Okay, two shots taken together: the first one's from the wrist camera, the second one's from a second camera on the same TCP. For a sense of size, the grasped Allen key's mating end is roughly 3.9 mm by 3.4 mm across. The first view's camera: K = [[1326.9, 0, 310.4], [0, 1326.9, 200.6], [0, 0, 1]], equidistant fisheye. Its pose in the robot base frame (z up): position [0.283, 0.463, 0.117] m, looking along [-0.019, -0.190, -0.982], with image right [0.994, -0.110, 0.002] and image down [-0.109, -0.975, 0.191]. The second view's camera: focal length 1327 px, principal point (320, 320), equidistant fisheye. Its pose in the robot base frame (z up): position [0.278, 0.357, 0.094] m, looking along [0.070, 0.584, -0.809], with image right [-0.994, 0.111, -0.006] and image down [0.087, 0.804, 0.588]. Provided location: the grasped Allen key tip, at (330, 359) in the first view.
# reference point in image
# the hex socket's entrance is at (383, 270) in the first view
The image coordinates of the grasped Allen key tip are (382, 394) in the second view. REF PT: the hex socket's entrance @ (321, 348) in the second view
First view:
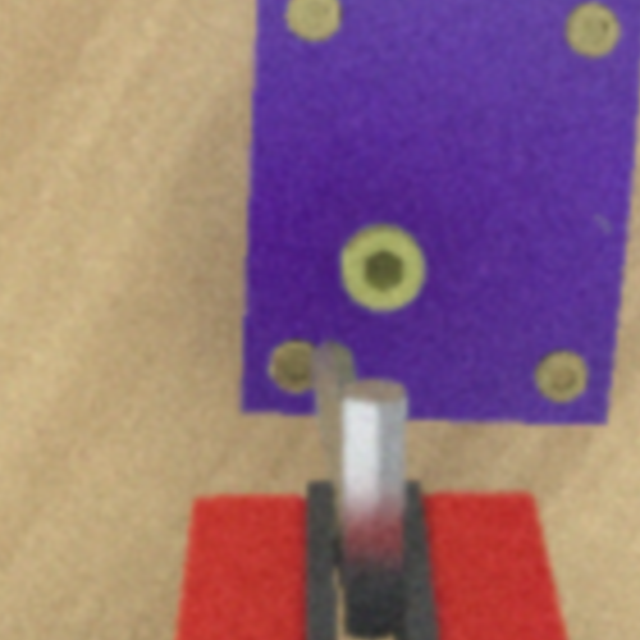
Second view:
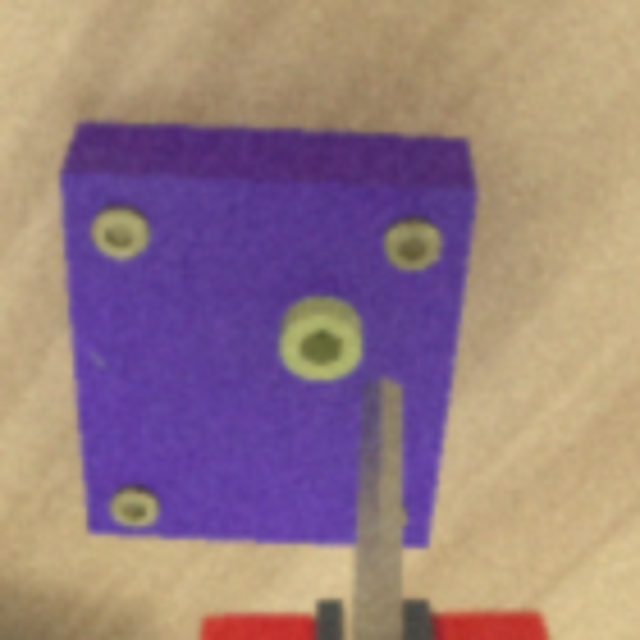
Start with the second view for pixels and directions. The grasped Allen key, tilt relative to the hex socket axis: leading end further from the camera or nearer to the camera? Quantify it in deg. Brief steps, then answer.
If it were straight, the grasped Allen key would be seen about 39° from end-on
It's seen about 35° from end-on
Its rear end leans 39 - 35 = 4° nearer to the camera, so its leading end points further from the camera
So: 4° further
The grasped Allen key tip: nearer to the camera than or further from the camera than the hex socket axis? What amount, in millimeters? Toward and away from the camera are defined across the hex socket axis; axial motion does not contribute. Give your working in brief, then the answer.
The second view: leading end at (382, 394), hex socket at (321, 348)
The first view: leading end at (330, 359), hex socket at (383, 270)
Let g be the gap along the axis, d the offset away from the second view's camera, and s the offset to the right in the second view
s ≈ 5.3 mm
In the second view it looks 3.8 mm out along the axis: 0.61 g + 0.8 d - 0.03 s = 3.8
In the first view it looks 6.5 mm out along the axis: 0.25 g - 0.95 d - 0.19 s = 6.5
Solving: g = 12.5 mm, d = -4.6 mm
So: 4.6 mm nearer
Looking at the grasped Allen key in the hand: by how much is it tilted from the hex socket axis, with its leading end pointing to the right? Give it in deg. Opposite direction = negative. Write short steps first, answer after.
Leading end at (382, 394)
20 mm back along its center line: (378, 554)
If it were straight, that would be at (390, 567)
The difference has a component of 12.0 px to the left
At about 13.85 px/mm, that's 12.0 / 13.85 = 0.9 mm
Its rear end leans asin(0.9 / 20) = 3° that way, so its leading end points to the right
So: 3
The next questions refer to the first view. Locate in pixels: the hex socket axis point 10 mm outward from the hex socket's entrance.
(389, 298)
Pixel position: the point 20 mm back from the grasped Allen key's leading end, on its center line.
(347, 461)
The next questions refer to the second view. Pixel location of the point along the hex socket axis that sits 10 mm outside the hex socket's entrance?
(320, 417)
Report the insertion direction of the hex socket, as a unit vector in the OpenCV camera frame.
[0.01, -0.59, 0.81]
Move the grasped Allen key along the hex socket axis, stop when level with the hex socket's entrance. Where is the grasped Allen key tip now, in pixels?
(377, 306)
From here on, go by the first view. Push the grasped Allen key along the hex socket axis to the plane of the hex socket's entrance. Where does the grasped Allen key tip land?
(328, 319)
